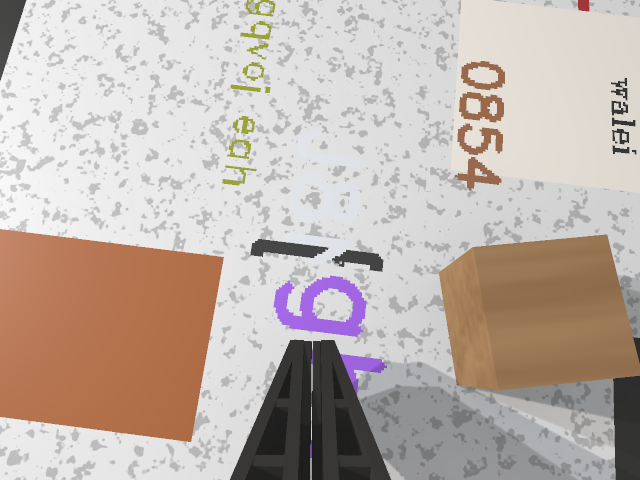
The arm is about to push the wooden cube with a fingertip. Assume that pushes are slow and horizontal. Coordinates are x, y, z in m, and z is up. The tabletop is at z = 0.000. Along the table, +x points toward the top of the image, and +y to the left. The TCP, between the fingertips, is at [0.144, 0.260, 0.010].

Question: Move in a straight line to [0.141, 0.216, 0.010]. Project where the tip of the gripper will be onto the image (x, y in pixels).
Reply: [502, 381]

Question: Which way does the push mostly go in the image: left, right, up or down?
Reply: right

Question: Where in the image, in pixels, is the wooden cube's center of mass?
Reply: [525, 316]

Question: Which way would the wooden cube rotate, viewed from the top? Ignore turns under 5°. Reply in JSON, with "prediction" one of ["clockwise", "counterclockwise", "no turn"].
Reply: {"prediction": "counterclockwise"}

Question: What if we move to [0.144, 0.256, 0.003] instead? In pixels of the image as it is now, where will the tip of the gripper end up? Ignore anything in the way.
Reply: [329, 368]

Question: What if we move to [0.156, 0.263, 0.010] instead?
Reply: [302, 318]

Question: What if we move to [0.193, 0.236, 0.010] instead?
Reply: [405, 171]

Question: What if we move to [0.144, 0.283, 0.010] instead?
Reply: [212, 368]

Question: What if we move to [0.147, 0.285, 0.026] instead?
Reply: [188, 354]

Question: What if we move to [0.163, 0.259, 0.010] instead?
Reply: [316, 287]
